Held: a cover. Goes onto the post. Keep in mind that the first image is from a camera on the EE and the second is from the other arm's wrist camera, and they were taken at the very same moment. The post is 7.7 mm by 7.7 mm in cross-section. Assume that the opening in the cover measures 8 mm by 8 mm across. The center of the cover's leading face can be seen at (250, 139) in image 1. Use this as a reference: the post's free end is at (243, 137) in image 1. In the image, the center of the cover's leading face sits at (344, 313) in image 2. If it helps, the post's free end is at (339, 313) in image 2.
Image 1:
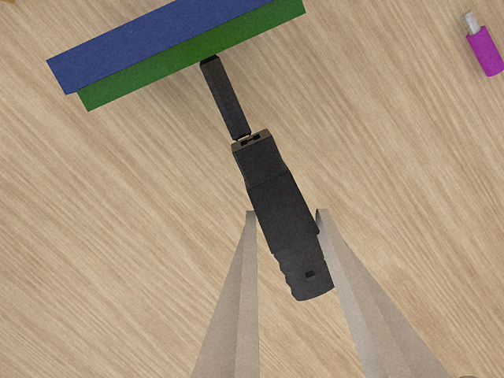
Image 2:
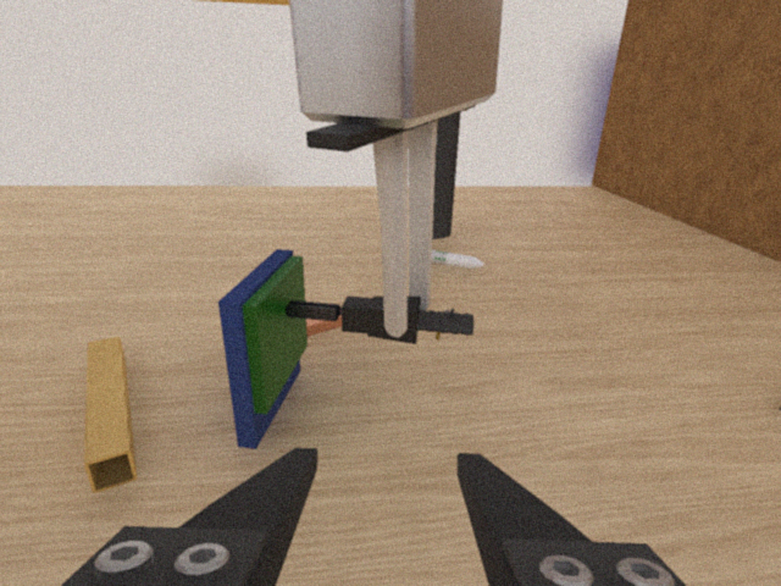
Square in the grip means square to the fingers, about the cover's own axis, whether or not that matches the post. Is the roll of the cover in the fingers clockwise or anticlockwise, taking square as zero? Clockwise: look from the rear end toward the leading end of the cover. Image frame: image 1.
Clockwise
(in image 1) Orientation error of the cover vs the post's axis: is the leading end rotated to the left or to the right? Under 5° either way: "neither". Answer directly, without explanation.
neither
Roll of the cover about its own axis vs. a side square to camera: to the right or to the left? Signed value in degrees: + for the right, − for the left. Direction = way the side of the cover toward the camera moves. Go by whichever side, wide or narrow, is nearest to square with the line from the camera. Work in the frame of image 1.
-0.2
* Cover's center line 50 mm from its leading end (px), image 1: (297, 246)
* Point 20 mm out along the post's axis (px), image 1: (263, 182)
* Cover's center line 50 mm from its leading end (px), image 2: (430, 320)
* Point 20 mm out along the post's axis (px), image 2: (373, 316)
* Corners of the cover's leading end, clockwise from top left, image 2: (347, 295), (347, 319), (341, 332), (340, 306)
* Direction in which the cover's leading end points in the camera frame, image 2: [-0.99, -0.08, 0.11]
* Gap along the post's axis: 2.3 mm
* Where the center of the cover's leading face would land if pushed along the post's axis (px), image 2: (340, 313)
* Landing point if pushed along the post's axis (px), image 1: (247, 134)
